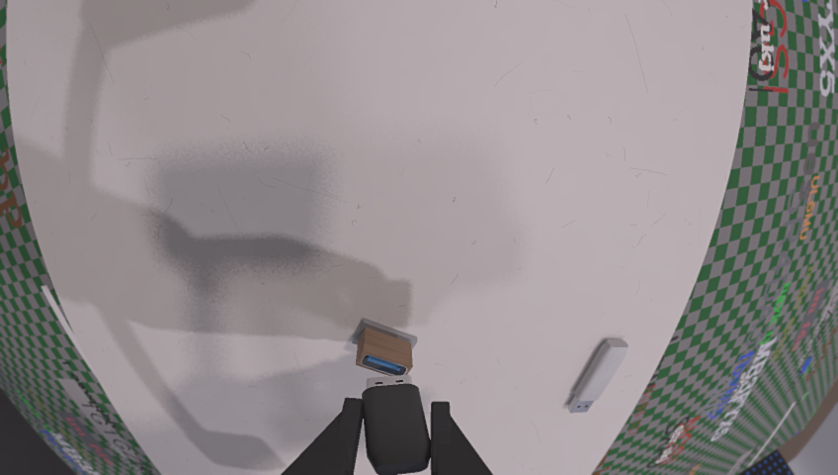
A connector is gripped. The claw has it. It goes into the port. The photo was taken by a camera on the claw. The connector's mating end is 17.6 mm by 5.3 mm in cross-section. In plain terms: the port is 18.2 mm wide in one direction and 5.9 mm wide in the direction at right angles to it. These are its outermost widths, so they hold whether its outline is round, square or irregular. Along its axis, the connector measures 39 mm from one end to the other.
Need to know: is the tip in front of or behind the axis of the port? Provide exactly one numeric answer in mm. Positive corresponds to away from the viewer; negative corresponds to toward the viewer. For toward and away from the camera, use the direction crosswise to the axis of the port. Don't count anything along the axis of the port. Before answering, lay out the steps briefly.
Tip at (388, 380), port at (384, 366)
Gap along the axis ≈ 7.2 mm
Pushed straight in, it lands at (388, 367)
Its miss has a component of 1.4 px away from the viewer
Scale that way ≈ 1.75 px/mm
Offset = 1.4 / 1.75 = 0.8 mm
Answer: 0.8

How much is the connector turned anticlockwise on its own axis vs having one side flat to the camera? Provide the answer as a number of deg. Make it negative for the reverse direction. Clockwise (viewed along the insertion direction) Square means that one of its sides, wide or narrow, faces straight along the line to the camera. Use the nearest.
-3

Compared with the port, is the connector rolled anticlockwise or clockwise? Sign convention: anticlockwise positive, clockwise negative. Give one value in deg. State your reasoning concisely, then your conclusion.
Across its tip, its midline runs from (365, 382) to (411, 378)
Matched to the port, that would run from (367, 375) to (408, 384)
So it's rolled about 26° anticlockwise
Answer: 26

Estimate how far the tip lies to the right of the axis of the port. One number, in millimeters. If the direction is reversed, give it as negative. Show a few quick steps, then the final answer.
Tip at (388, 380), port at (384, 366)
Gap along the axis ≈ 7.2 mm
Pushed straight in, it lands at (388, 367)
Its miss has a component of 4.5 px to the right
Scale that way ≈ 2.51 px/mm
Offset = 4.5 / 2.51 = 1.8 mm
Answer: 1.8

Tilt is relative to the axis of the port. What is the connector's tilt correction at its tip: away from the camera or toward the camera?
The tip needs 3° away from the camera.

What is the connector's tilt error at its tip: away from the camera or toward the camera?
The tip is off by 3° toward the camera.

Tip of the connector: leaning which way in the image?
Left

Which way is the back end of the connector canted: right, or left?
It's canted right.

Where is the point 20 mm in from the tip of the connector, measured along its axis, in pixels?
(394, 422)

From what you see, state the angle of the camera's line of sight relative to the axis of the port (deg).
45°

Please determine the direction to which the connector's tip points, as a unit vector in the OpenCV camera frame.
[-0.16, -0.47, 0.87]

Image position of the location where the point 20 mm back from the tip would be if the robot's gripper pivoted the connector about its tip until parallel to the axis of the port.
(388, 421)
